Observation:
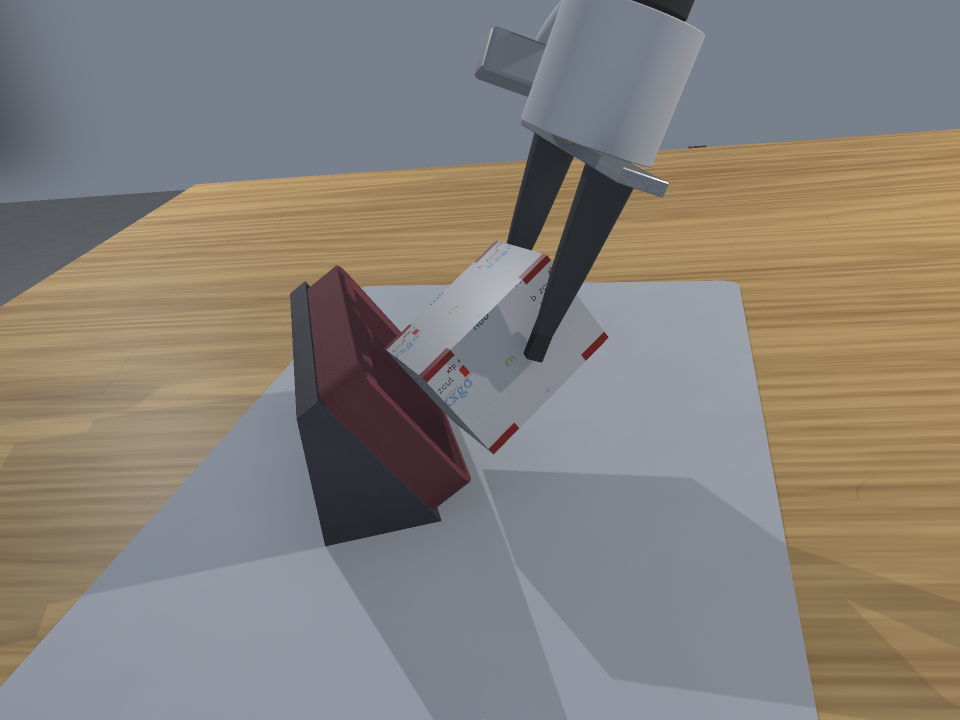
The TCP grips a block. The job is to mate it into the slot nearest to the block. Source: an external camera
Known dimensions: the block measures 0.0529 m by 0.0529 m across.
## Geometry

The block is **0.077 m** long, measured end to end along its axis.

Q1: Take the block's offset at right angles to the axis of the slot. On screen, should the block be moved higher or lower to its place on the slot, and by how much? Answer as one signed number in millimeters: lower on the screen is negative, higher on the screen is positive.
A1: +7.7 mm
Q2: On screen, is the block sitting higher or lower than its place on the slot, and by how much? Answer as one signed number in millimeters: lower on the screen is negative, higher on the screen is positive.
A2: -7.7 mm
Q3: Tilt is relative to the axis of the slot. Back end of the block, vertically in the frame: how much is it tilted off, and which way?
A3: 6°, up
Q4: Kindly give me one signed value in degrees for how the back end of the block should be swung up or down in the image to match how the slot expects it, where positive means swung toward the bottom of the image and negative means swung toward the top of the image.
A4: +6°
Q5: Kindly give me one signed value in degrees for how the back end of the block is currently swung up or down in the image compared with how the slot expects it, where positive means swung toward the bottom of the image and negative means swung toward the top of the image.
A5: -6°
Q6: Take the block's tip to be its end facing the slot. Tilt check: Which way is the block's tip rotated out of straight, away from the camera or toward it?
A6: The tip is rotated 13° toward the camera.
